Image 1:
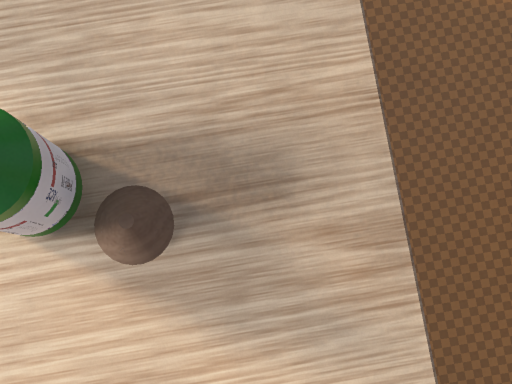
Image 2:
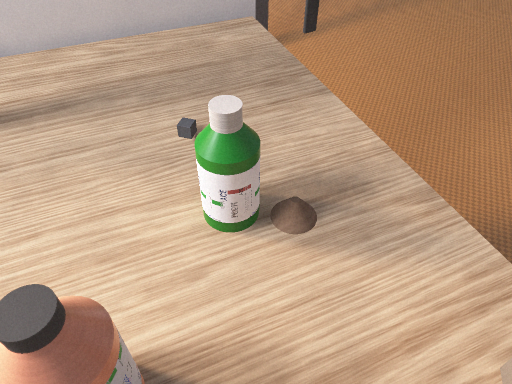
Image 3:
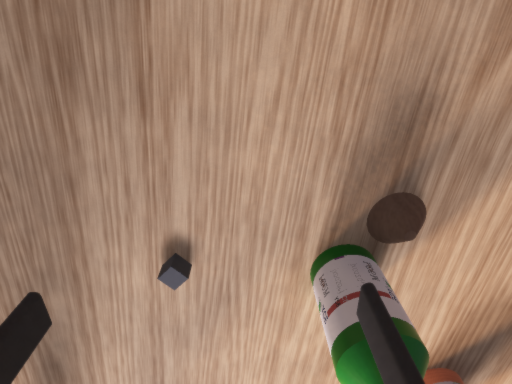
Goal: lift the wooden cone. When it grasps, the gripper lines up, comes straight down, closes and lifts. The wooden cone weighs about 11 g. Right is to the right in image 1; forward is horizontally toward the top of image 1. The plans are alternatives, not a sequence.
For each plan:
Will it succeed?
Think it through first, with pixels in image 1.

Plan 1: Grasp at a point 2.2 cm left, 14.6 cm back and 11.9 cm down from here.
Open fingertips: (102, 141) and (145, 302)
Their height above the table: 3.0 cm
Way in: clear.
Between the pads: nothing. They close 0.5 cm short of it.
Answer: No

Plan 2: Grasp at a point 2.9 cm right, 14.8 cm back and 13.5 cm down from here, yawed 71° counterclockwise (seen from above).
Open fingertips: (134, 222) and (296, 229)
Their height above the table: 1.4 cm
Way in: a finger hits the wooden cone at (128, 213).
Answer: No
